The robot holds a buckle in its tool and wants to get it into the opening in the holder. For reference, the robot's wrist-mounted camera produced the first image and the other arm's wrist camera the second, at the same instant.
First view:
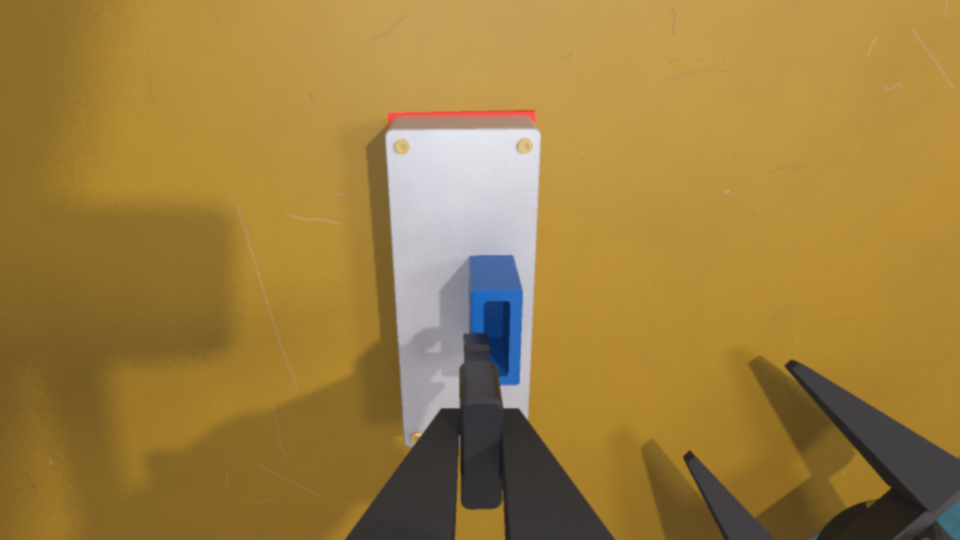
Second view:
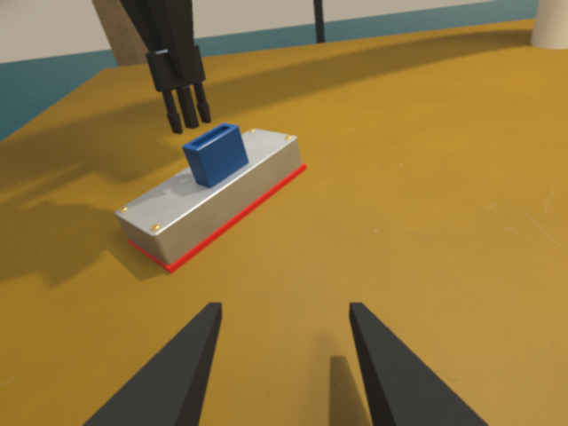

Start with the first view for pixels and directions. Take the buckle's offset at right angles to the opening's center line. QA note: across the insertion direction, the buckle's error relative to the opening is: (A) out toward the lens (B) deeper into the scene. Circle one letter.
B

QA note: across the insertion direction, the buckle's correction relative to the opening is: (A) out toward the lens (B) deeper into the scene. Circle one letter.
A

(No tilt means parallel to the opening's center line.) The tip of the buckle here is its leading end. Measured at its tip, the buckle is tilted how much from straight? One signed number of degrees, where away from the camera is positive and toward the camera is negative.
+7°

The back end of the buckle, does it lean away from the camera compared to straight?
No

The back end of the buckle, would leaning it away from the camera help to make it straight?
Yes

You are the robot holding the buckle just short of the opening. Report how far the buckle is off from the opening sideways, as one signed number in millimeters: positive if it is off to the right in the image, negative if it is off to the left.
-7.9 mm

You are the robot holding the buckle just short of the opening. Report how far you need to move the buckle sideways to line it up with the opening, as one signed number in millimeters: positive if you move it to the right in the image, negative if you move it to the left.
+7.9 mm

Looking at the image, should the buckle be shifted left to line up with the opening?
No
